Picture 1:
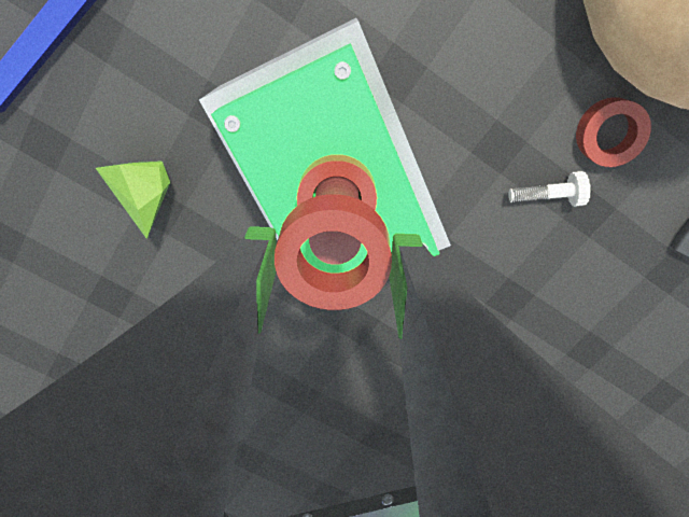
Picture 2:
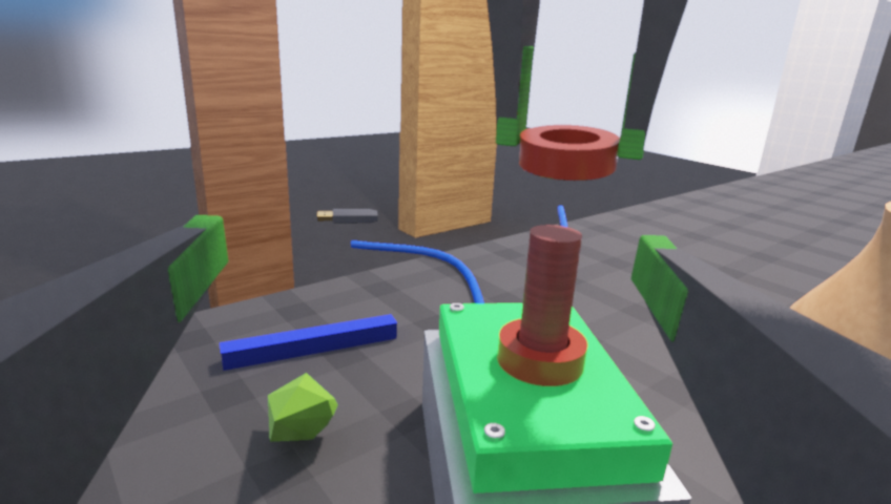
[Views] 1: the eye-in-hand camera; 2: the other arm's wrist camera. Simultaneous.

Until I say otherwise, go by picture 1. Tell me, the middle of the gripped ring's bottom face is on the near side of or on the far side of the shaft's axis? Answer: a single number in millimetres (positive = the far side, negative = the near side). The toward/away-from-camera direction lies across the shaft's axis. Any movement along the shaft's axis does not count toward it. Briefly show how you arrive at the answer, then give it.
Picture 1: leading end at (334, 244), shaft at (335, 241)
Picture 2: leading end at (566, 165), shaft at (556, 233)
Let g be the gap along the axis, d the offset away from picture 1's camera, and s the offset to the right in picture 1
s ≈ -0.2 mm
In picture 1 it looks 0.8 mm out along the axis: 0.4 g + 0.92 d = 0.8
In picture 2 it looks 19.5 mm out along the axis: 0.95 g - 0.31 d - 0.04 s = 19.5
Solving: g = 18.2 mm, d = -7.1 mm
Answer: -7.1
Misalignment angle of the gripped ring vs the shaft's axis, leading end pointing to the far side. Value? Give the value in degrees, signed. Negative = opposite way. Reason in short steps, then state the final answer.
If it were straight, the gripped ring would be seen about 24° from end-on
It's seen about 30° from end-on
Its tail end leans 30 - 24 = 6° to the far side, so its leading end points to the near side
Answer: -6
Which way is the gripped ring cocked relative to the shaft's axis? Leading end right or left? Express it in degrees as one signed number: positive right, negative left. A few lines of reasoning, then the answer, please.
Leading end at (334, 244)
10 mm back along its center line: (332, 266)
If it were straight, that would be at (333, 262)
The difference has a component of 0.7 px left
At about 4.41 px/mm, that's 0.7 / 4.41 = 0.2 mm
Its tail end leans asin(0.2 / 10) = 1° that way, so its leading end points right
Answer: 1
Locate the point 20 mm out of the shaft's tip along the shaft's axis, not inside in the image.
(334, 273)
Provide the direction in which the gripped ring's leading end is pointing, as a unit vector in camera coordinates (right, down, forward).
[0.02, -0.52, 0.85]
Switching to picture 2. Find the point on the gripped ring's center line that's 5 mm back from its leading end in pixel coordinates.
(568, 148)
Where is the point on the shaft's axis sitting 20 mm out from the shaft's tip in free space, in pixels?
(564, 163)
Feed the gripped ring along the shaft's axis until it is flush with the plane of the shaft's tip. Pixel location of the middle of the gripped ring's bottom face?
(559, 225)
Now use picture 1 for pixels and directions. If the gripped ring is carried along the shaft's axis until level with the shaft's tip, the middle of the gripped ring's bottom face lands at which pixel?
(335, 217)
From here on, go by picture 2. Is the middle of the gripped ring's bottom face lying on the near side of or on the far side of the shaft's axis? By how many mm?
7.0 mm to the far side
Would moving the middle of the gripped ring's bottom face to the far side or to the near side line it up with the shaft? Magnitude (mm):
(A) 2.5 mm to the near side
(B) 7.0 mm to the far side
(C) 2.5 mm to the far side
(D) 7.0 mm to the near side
D
